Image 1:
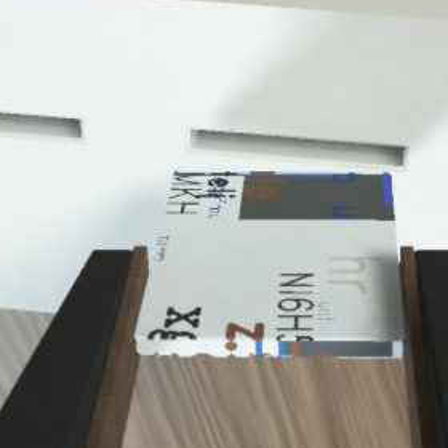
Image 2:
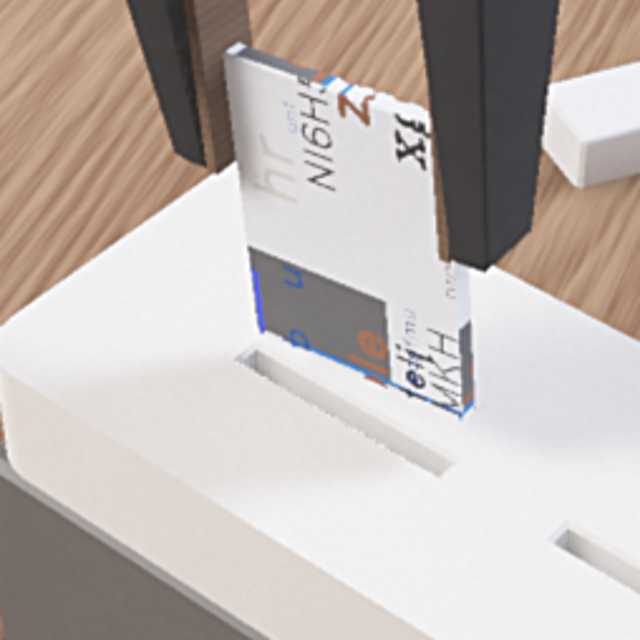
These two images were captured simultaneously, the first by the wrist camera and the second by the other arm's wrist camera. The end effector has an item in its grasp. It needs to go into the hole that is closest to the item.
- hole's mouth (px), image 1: x=296, y=149
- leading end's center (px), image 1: x=282, y=178
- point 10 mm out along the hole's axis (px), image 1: x=284, y=191
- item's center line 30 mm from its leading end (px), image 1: x=270, y=335
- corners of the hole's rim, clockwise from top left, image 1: x=189, y=130, x=404, y=149, x=402, y=168, x=189, y=150
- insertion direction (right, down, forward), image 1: [0.11, -0.45, 0.88]
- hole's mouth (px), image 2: x=345, y=407
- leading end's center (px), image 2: x=364, y=371
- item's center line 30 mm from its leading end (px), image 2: x=341, y=105
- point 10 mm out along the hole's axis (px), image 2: x=345, y=330
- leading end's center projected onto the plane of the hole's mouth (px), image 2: x=363, y=402
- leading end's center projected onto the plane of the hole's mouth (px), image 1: x=287, y=161
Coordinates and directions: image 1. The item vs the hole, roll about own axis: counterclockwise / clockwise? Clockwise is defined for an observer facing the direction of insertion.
counterclockwise
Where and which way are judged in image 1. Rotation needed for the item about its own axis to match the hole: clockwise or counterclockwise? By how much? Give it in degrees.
clockwise, 2°
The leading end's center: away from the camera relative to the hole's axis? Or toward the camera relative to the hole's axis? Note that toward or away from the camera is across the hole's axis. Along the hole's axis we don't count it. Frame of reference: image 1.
away
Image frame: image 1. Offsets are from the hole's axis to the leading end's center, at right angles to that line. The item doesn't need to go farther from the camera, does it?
No, it doesn't.
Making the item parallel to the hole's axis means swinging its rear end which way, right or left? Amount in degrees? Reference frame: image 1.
left, 5°
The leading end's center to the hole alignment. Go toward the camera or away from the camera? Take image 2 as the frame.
toward
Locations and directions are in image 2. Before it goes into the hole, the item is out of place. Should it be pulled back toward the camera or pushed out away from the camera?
Pulled back
